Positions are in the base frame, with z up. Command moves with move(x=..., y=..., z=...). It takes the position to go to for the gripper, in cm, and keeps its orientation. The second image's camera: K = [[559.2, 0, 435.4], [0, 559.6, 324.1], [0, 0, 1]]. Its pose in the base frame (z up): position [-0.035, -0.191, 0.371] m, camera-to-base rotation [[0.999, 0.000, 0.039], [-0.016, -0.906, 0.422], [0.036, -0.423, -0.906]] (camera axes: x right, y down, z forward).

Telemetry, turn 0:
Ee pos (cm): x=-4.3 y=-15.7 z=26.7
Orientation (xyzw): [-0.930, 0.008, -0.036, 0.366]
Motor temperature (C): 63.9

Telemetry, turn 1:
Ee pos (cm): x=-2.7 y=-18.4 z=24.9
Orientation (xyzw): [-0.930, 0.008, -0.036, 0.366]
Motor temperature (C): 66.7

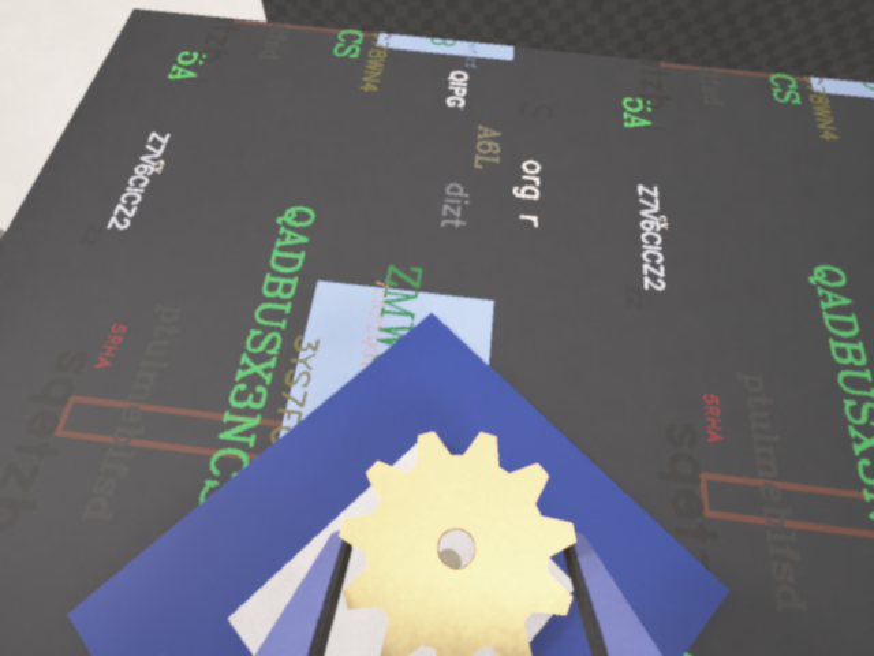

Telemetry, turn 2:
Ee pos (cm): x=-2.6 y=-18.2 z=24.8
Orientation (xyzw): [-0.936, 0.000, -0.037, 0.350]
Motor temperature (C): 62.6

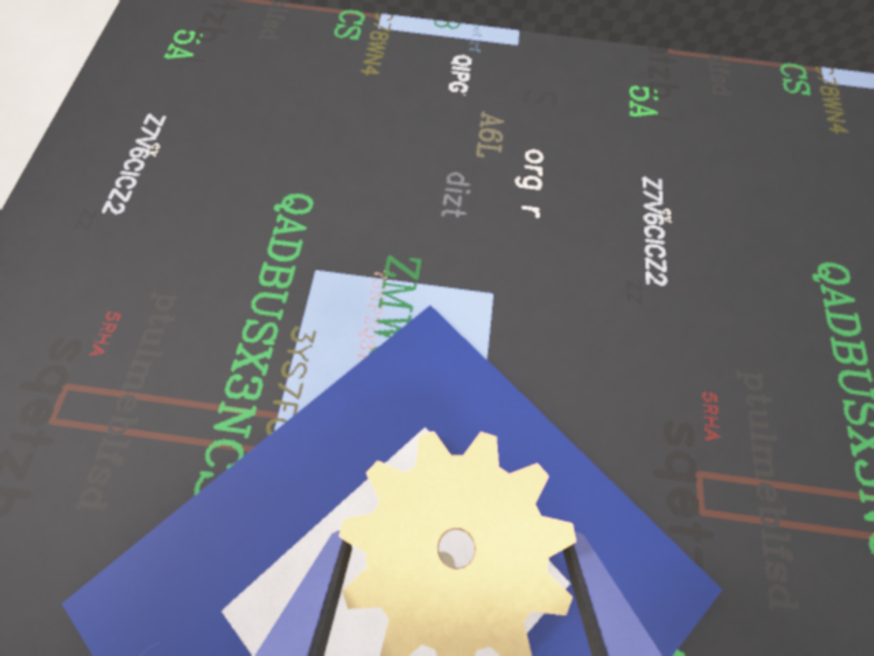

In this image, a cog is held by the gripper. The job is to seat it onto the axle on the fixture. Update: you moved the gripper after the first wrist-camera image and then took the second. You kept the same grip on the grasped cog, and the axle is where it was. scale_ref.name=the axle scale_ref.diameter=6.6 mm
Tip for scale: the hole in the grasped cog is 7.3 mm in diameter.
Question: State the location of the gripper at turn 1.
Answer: x=-2.7 y=-18.4 z=24.9

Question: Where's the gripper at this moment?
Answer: x=-2.6 y=-18.2 z=24.8

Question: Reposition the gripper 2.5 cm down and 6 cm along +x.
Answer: move(x=3.4, y=-18.2, z=22.3)
